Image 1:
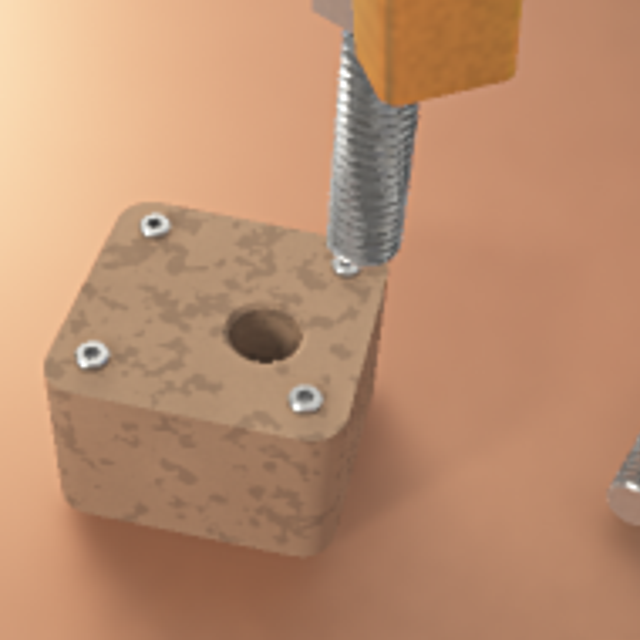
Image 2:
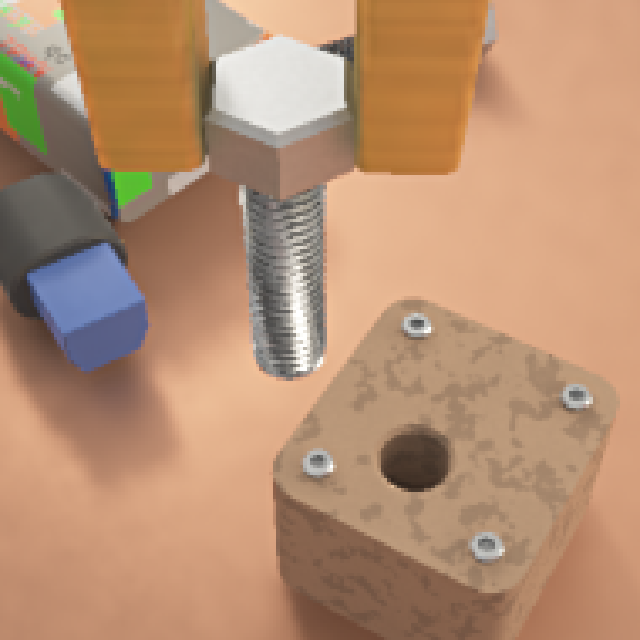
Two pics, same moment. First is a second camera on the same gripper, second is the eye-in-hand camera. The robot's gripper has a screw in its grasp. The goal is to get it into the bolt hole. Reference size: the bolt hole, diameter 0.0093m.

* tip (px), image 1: (363,243)
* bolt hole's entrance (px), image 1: (266,331)
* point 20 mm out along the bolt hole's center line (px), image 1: (269,214)
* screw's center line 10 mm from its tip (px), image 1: (371,170)
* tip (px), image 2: (289,352)
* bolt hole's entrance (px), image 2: (414,458)
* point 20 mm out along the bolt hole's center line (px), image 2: (424,361)
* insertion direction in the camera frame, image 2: [0.00, 0.59, 0.81]
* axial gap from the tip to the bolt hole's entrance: 28 mm
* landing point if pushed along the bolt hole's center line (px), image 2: (294,494)
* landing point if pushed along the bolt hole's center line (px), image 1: (345,413)

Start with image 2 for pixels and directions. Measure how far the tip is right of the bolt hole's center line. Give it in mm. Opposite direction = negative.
-15

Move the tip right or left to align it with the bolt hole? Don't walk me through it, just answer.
right

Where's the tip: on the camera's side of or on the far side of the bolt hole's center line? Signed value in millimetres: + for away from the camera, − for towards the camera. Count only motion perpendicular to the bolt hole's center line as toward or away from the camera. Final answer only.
-6

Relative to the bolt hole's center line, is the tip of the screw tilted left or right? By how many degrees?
0 degrees

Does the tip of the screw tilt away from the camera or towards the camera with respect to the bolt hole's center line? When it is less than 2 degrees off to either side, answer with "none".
none
